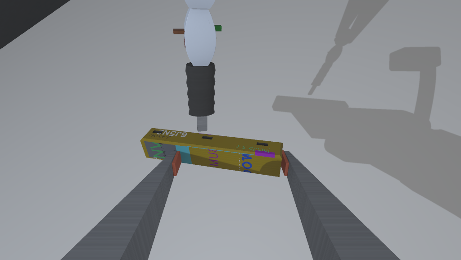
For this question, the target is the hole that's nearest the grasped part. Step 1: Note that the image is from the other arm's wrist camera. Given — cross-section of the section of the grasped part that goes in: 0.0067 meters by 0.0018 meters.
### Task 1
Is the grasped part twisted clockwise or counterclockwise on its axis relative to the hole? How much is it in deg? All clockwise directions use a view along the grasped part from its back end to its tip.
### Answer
Unclear from this view: somewhere between 10.0° clockwise and 31.0° counterclockwise. I'd look again from closer, or from another side.
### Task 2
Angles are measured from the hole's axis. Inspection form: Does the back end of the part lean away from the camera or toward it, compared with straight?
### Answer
The back end leans 6.8° toward the camera.
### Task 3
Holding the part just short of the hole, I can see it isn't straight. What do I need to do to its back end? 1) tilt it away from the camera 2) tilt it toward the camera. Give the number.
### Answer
1
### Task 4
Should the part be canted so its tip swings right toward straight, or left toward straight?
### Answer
Right
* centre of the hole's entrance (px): [207, 137]
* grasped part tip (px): [202, 130]
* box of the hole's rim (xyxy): [201, 135, 213, 139]
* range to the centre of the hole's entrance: 15.3 cm
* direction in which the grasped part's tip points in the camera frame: [-0.06, 0.75, 0.65]
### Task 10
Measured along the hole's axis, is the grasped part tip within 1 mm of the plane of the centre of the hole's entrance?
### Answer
no
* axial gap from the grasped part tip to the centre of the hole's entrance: 6.6 mm
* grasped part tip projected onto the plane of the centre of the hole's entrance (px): [203, 138]
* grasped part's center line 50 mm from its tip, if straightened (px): [191, 56]
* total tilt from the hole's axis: 8.3°
